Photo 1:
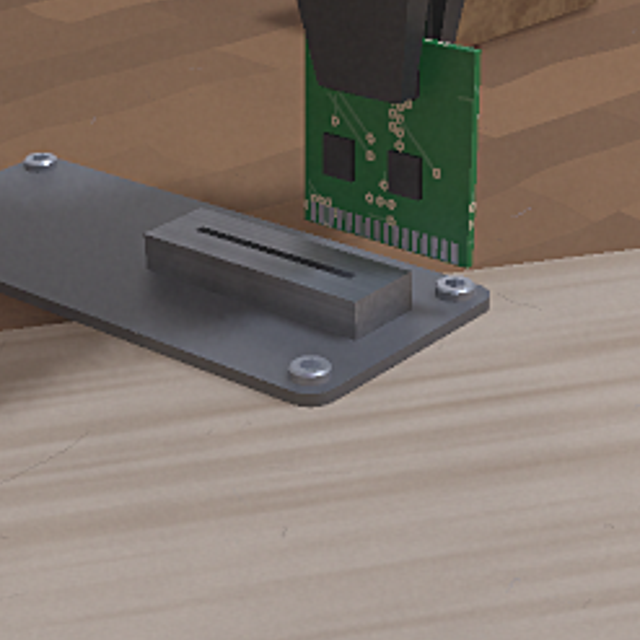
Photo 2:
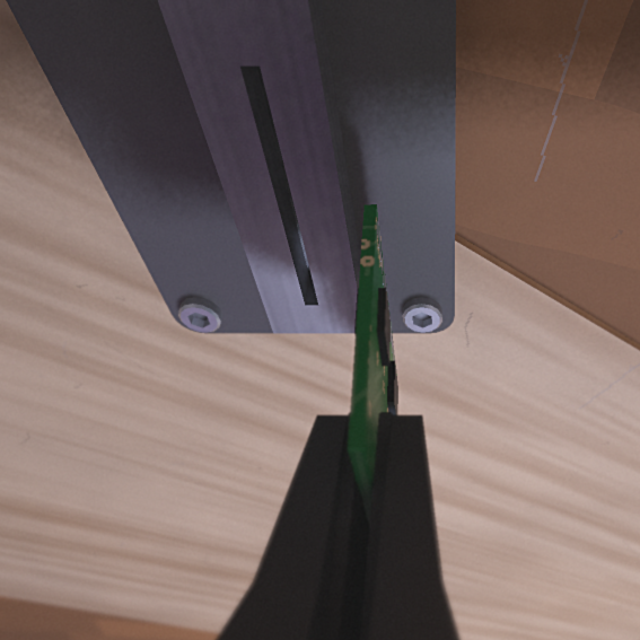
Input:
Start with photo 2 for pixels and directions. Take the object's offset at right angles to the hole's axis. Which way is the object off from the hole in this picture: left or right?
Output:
right
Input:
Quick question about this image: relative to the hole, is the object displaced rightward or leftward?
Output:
It's displaced rightward.
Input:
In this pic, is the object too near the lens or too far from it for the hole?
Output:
Too far
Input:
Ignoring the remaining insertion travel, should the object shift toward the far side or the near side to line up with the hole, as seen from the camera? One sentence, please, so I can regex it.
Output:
It should shift toward the near side.
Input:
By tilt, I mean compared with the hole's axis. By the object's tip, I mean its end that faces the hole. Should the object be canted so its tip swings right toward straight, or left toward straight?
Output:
Right
